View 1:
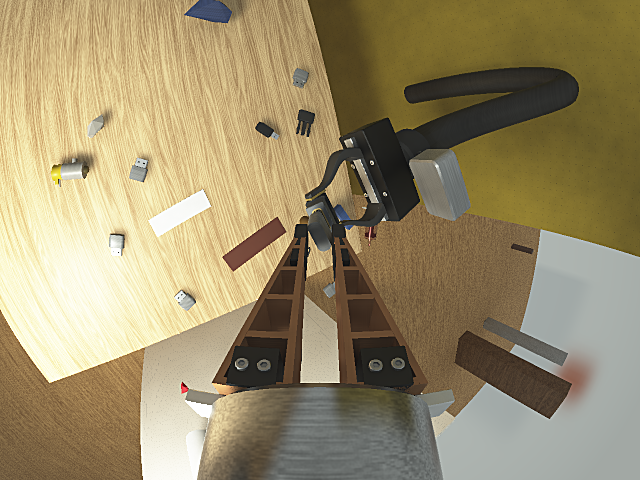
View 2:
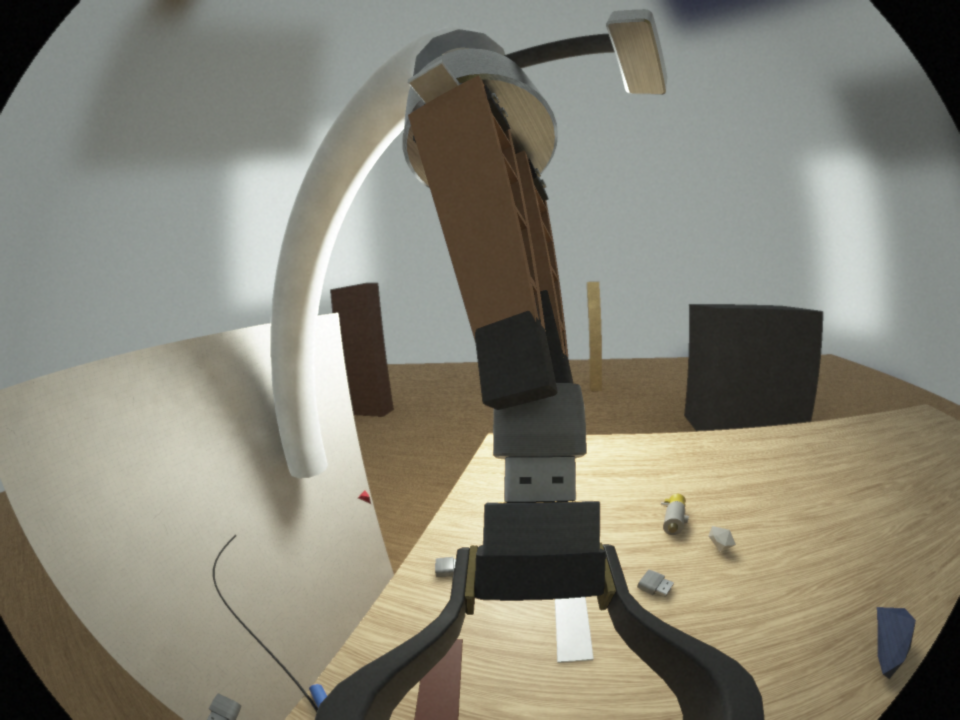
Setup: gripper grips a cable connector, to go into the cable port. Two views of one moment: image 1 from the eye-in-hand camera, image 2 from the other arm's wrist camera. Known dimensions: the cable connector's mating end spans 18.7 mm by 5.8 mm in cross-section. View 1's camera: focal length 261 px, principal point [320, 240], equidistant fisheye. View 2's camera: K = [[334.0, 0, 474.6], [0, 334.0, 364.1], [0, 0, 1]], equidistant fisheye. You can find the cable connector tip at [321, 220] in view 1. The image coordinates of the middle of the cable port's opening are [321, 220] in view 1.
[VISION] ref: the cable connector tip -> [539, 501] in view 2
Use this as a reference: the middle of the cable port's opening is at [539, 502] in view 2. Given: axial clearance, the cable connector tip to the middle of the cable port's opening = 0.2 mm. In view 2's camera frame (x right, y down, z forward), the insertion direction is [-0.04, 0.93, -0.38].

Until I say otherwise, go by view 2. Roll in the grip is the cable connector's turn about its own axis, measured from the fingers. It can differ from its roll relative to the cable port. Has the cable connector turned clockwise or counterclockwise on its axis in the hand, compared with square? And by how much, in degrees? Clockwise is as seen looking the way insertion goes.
Counterclockwise, 26°
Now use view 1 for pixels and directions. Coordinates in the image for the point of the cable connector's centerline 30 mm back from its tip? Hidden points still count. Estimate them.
[319, 236]
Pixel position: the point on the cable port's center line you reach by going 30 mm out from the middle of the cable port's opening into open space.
[319, 236]
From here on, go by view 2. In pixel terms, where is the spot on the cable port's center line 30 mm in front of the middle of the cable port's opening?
[539, 393]
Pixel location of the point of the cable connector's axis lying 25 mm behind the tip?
[539, 409]
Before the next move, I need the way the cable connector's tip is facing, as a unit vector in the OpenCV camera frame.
[-0.03, 0.93, -0.38]
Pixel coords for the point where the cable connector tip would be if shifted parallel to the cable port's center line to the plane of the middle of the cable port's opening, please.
[539, 502]
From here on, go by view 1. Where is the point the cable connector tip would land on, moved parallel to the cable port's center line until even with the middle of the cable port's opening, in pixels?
[321, 220]
